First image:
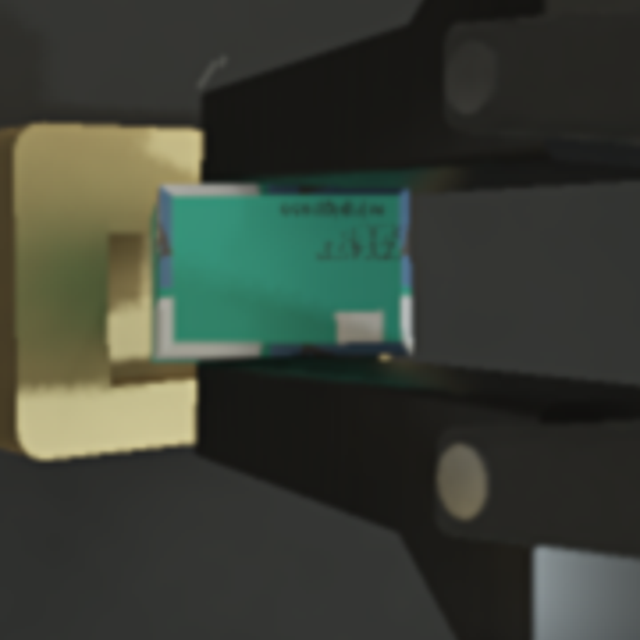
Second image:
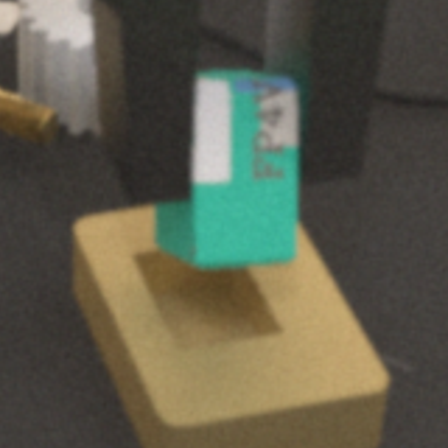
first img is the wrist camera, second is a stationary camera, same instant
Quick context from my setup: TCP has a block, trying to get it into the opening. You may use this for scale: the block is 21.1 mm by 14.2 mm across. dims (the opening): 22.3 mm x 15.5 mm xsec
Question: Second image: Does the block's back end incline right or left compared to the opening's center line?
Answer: left
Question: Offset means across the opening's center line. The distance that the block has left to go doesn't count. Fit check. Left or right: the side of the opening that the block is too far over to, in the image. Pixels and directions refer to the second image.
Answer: Right
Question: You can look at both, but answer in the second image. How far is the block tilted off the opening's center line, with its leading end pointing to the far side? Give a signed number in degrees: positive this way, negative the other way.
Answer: -30
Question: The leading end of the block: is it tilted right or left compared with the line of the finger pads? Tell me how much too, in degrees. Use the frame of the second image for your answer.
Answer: left, 5°
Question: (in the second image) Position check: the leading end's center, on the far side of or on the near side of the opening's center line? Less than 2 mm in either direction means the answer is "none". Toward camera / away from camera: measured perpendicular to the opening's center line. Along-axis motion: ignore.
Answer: none
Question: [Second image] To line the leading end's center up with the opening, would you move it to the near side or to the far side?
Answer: far side
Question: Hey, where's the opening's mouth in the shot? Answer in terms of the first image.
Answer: (202, 306)
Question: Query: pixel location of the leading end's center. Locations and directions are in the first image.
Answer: (255, 291)
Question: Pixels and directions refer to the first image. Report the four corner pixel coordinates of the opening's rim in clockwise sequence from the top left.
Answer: (107, 232), (286, 231), (287, 373), (109, 387)
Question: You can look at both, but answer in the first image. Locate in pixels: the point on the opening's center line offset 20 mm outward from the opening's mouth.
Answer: (321, 312)
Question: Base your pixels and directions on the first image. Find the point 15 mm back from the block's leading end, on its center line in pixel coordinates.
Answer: (273, 278)
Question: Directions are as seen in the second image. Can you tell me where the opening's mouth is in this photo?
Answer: (205, 292)
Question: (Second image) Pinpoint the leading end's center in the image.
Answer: (223, 257)
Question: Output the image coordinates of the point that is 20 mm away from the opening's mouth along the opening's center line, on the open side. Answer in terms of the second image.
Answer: (213, 178)
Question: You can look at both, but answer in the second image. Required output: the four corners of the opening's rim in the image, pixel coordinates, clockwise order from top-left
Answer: (130, 253), (232, 237), (283, 332), (177, 351)
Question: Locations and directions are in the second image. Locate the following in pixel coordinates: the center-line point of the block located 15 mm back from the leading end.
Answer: (222, 149)
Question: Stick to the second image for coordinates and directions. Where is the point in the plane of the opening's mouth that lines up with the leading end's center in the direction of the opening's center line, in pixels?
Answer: (220, 297)
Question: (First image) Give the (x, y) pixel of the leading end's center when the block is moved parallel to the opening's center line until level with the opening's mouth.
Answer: (214, 289)
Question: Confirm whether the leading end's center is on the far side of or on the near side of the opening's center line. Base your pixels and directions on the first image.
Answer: far side
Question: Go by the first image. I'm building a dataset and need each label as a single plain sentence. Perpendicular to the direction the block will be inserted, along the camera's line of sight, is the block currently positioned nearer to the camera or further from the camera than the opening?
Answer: It is positioned further from the camera.
